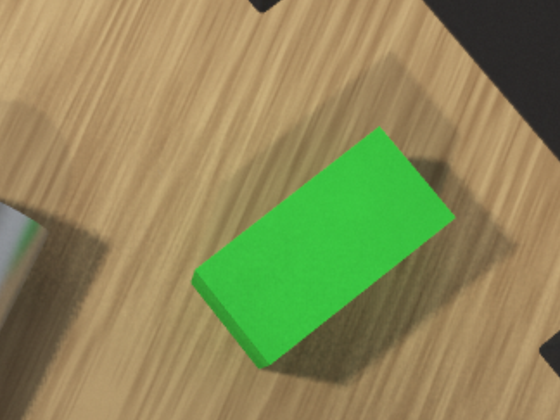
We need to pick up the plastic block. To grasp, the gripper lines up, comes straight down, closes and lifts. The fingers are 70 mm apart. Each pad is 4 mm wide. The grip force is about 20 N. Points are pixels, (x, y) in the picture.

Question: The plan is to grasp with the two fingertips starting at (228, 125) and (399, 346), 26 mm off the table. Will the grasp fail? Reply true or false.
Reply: false
